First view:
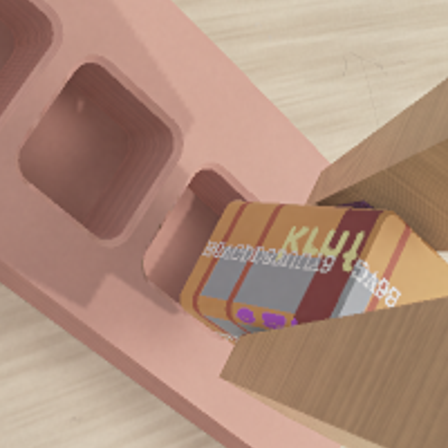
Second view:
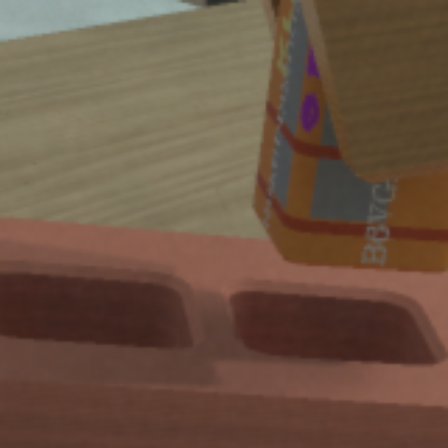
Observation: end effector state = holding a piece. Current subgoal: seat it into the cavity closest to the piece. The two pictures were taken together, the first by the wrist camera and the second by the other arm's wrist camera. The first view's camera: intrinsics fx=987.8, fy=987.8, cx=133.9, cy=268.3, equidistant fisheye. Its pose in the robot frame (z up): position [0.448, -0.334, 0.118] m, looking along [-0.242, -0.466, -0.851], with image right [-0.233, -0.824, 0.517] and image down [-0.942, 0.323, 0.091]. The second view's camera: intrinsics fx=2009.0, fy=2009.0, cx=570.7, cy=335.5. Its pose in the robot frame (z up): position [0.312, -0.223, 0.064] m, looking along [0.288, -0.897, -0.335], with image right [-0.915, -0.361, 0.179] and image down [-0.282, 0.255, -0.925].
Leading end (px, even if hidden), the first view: (243, 279)
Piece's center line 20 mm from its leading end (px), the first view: (327, 293)
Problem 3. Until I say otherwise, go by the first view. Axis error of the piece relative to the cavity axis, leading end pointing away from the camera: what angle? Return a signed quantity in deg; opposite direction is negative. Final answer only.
0
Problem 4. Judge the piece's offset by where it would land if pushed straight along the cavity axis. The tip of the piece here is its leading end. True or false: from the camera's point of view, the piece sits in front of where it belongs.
True
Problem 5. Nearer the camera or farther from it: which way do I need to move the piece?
Farther from it.
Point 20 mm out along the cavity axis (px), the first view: (292, 261)
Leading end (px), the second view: (349, 240)
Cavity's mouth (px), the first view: (217, 251)
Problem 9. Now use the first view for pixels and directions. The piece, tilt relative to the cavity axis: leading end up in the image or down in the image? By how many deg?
0°
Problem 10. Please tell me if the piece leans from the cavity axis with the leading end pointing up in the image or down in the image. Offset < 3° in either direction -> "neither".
neither
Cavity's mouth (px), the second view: (332, 320)
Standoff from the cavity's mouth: 11.6 mm
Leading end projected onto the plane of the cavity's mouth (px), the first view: (202, 273)
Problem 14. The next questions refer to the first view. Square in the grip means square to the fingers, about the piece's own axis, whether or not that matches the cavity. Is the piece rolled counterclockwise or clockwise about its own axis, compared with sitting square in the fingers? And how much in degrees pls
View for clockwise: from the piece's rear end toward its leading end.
0°
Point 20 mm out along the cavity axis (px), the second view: (357, 159)
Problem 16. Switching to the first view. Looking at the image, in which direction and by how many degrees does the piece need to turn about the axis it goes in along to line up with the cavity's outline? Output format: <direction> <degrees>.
clockwise 4
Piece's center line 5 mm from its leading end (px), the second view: (356, 199)
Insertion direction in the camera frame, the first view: [-0.52, -0.09, 0.85]
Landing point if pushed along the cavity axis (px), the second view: (335, 335)
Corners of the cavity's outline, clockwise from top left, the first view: (207, 159), (287, 235), (226, 340), (139, 269)
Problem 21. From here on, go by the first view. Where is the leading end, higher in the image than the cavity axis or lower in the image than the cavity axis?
Lower
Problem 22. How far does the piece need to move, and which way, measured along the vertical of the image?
4.0 mm toward the top
